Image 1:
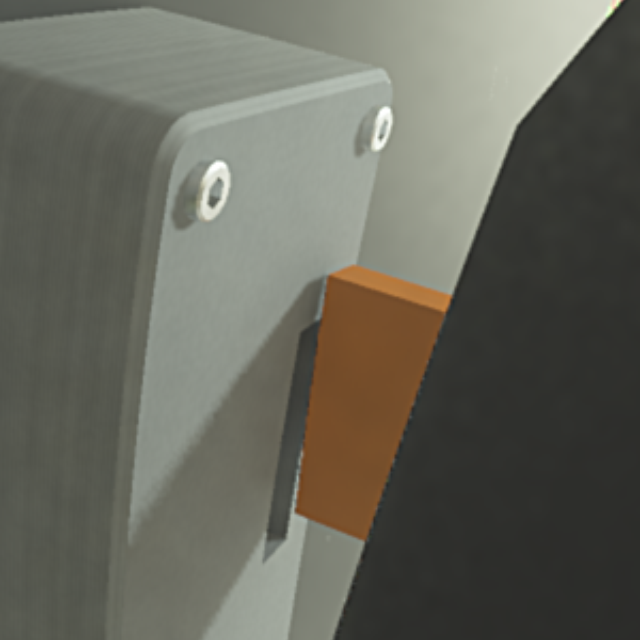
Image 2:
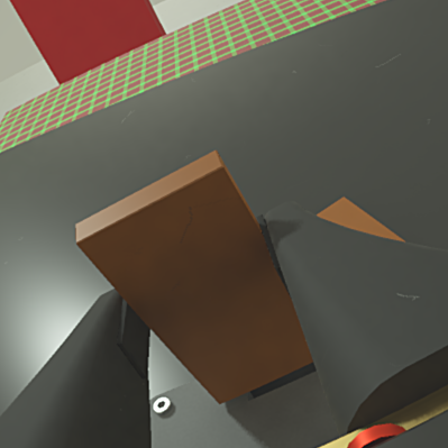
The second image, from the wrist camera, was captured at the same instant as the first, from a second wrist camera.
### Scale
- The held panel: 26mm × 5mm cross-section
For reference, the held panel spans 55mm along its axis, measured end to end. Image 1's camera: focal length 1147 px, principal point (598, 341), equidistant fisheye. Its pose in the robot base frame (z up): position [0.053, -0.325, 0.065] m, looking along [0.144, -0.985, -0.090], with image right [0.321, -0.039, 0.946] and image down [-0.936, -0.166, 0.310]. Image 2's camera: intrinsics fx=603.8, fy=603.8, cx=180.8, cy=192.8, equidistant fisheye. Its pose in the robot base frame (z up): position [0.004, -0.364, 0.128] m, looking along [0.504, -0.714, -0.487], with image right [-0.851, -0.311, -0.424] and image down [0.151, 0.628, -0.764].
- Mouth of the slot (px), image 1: (292, 443)
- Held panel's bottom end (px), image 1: (320, 391)
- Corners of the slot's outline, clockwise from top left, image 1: (300, 332), (326, 313), (286, 539), (261, 565)
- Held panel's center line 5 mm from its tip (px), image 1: (364, 407)
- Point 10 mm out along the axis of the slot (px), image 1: (380, 476)
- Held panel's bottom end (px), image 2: (271, 371)
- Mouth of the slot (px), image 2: (302, 364)
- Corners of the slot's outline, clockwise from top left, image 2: (242, 380), (355, 328), (365, 347), (248, 400)
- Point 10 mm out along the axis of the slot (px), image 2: (288, 336)
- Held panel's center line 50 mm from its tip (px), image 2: (160, 217)
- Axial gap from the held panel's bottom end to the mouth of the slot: 2.0 mm
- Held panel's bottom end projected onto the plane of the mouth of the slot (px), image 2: (274, 376)
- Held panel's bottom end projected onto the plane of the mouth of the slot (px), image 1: (303, 385)
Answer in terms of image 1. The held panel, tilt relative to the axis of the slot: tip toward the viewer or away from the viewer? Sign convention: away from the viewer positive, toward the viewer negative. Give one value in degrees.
7
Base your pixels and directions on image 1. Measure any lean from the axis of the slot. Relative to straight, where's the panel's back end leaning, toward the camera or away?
It's leaning toward the camera.
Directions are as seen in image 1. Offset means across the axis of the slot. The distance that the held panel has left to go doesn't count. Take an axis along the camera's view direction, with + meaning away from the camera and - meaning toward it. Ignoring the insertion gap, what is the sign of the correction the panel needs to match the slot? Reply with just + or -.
+
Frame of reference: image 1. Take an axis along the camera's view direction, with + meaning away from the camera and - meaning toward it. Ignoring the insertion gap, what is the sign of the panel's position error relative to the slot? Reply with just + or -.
-
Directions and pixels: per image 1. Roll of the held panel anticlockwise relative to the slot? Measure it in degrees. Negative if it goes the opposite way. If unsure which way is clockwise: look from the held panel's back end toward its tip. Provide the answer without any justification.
-1
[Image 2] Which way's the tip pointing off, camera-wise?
Away from the camera.
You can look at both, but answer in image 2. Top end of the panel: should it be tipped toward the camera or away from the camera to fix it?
away
